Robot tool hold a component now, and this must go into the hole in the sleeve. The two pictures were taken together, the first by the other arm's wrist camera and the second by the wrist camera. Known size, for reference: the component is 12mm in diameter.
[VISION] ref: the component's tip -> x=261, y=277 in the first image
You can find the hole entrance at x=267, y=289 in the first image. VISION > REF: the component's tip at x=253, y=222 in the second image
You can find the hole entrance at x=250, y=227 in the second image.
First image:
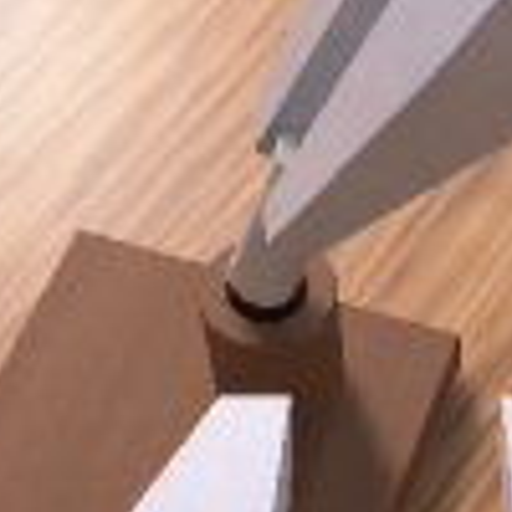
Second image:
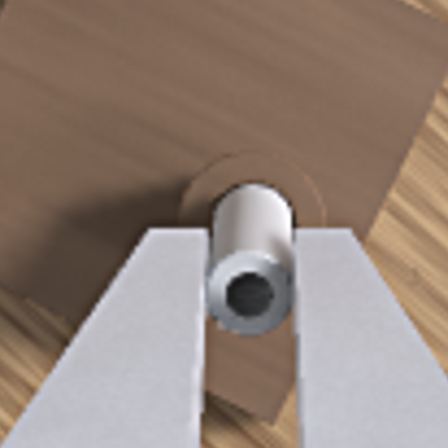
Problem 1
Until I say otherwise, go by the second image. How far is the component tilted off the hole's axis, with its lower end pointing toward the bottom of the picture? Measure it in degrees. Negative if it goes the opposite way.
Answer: -20
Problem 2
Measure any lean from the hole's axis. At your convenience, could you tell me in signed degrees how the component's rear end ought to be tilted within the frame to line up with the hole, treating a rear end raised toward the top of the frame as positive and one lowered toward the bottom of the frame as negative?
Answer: +20°
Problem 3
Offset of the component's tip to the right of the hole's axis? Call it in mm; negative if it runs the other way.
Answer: 0.4
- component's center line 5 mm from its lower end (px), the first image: x=269, y=259
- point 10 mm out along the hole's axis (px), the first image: x=262, y=253
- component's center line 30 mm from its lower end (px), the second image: x=249, y=290
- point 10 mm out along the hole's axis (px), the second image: x=250, y=225
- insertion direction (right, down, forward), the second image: [0.00, 0.05, 1.00]
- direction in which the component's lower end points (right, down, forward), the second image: [0.01, -0.28, 0.96]
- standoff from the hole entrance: 3.1 mm
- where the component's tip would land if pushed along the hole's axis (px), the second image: x=253, y=223
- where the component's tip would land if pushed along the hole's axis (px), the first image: x=263, y=287
